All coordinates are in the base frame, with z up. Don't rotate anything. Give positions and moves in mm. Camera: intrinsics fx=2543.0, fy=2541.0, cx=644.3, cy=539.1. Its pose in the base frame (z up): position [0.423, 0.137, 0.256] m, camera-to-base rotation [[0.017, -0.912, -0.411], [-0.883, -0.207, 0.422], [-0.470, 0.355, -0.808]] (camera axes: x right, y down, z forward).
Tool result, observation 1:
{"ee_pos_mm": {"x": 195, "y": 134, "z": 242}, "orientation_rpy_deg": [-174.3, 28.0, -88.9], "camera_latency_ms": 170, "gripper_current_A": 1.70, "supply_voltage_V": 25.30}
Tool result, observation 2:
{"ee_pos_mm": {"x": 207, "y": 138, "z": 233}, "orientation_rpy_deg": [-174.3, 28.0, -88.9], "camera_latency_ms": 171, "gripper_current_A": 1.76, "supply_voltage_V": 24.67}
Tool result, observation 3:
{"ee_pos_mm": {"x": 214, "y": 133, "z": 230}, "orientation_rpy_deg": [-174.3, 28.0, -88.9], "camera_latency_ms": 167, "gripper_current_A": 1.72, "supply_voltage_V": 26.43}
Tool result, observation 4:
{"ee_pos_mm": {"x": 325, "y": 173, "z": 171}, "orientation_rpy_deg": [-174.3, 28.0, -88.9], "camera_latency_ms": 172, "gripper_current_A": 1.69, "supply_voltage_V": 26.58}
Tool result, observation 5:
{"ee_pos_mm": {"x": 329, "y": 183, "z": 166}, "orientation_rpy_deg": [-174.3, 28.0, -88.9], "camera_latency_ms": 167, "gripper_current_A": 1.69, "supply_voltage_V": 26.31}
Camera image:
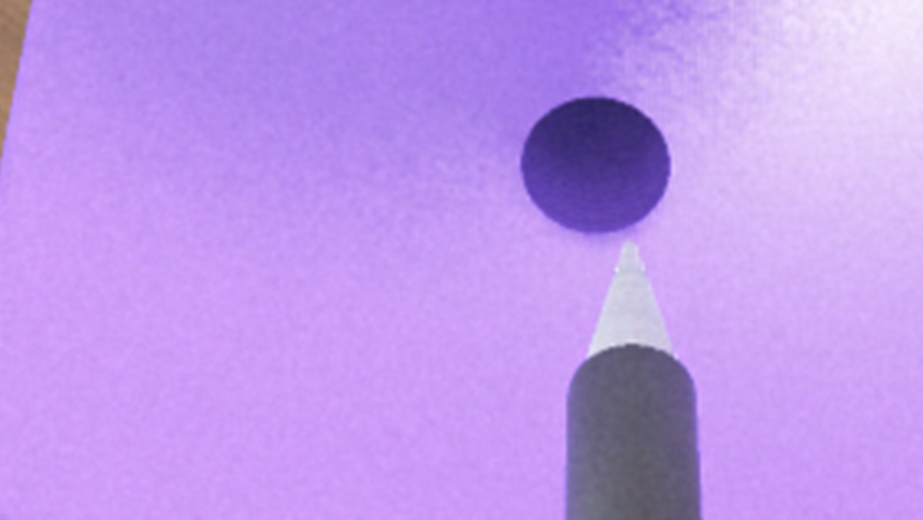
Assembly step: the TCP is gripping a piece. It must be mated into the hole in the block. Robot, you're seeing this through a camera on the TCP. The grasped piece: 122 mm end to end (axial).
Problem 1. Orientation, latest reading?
[-174.3, 28.0, -88.9]
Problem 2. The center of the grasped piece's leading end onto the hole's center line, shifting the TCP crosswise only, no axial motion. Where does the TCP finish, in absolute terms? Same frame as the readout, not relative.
{"x": 335, "y": 185, "z": 168}
